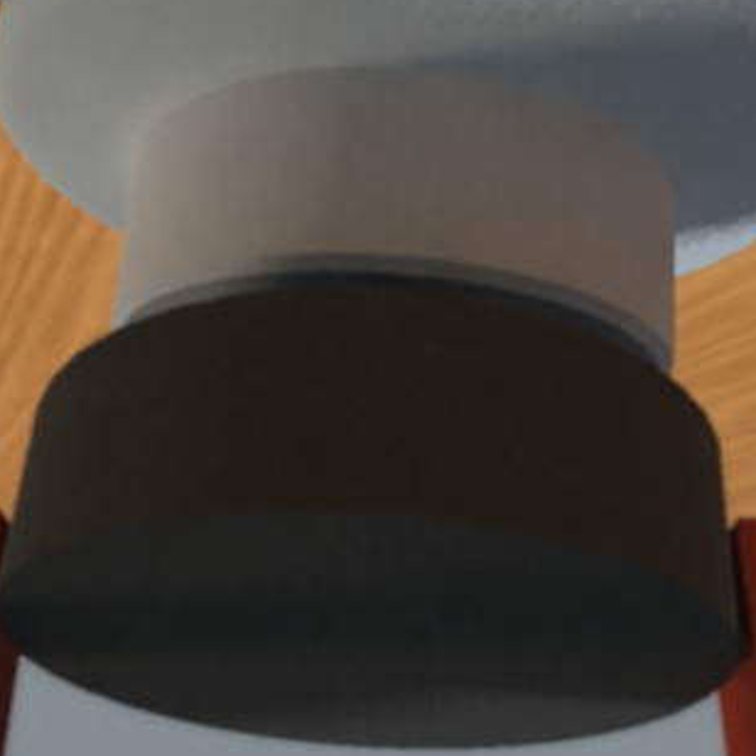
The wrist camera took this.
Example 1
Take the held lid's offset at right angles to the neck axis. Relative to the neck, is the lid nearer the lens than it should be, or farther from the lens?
Nearer

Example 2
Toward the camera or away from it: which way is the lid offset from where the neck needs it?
Toward

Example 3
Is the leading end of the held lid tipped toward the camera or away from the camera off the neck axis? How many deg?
Away, 13°

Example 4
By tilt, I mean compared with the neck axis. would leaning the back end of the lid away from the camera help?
yes

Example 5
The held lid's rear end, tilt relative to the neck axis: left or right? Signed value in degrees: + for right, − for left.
1

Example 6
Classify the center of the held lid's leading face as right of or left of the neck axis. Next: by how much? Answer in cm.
Left, 0.04 cm

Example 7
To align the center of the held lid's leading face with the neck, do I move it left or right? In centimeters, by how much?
Right, 0.04 cm

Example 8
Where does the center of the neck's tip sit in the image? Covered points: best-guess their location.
(389, 372)

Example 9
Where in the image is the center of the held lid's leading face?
(375, 473)

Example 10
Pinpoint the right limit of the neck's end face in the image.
(654, 394)

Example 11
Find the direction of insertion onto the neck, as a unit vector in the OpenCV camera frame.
[0.08, -0.95, 0.30]

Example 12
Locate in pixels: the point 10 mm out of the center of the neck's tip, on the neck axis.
(379, 496)

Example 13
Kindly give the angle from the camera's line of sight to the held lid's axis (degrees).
64°

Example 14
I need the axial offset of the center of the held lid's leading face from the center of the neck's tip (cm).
0.88 cm

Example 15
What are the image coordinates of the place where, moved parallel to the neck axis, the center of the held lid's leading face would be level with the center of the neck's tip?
(384, 363)
